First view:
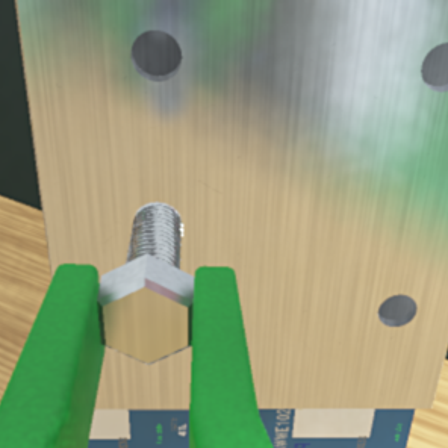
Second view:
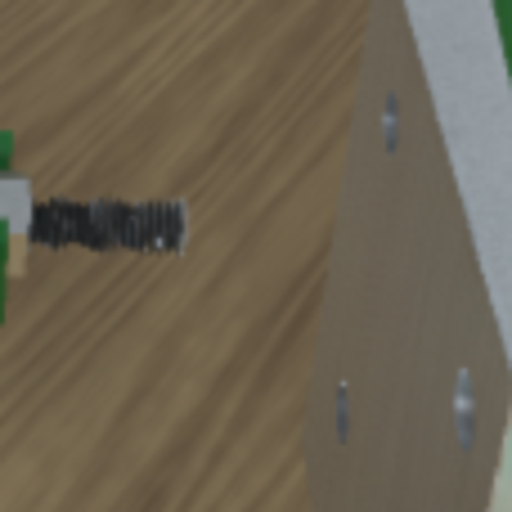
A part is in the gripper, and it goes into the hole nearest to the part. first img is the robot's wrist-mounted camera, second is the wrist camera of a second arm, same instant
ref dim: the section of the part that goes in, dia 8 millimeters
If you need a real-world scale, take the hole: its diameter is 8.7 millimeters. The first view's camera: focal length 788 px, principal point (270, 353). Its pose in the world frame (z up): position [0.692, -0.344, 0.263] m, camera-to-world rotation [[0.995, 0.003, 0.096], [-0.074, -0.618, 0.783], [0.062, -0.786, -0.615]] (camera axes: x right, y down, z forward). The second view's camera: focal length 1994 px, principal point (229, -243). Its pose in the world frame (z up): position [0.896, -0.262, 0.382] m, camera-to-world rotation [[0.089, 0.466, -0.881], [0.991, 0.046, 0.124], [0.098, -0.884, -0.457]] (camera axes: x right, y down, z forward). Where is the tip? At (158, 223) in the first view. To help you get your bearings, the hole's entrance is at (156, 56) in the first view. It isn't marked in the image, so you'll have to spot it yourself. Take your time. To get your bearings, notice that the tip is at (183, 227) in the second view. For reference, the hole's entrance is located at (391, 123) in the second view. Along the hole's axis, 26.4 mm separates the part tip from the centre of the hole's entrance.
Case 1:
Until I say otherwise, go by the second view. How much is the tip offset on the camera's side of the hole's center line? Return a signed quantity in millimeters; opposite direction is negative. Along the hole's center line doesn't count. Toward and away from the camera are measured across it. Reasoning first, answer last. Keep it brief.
The second view: tip at (183, 227), hole at (391, 123)
The first view: tip at (158, 223), hole at (156, 56)
Let g be the gap along the axis, d the offset away from the second view's camera, and s the offset downward in the second view
s ≈ 14.3 mm
In the second view it looks 28.0 mm out along the axis: 0.98 g + 0.21 d - 0.01 s = 28.0
In the first view it looks 3.5 mm across the axis (right is positive): -0.67 d + 0.74 s = 3.5
Solving: g = 26.5 mm, d = 10.6 mm
So: -10.6

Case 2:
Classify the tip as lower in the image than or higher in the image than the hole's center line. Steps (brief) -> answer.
Tip at (183, 227), hole at (391, 123)
Gap along the axis ≈ 26.4 mm
Pushed straight in, it lands at (374, 230)
Its miss has a component of 107.5 px down in the image
Scale that way ≈ 7.54 px/mm
Offset = 107.5 / 7.54 = 14.3 mm
So: lower

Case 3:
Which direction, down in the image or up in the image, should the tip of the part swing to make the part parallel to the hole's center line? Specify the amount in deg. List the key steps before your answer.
Tip at (183, 227)
20 mm back along its center line: (35, 223)
If it were straight, that would be at (35, 224)
The difference has a component of 1.6 px up in the image
At about 7.63 px/mm, that's 1.6 / 7.63 = 0.2 mm
Its tail end leans asin(0.2 / 20) = 1° that way, so its tip points down in the image
So: up, 1°
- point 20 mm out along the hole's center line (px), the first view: (151, 98)
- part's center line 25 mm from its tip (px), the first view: (147, 314)
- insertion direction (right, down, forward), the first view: [-0.07, -0.62, 0.78]
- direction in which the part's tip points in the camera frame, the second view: [0.99, 0.05, 0.11]
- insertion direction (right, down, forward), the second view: [0.99, 0.05, 0.12]
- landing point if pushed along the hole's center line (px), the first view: (163, 154)
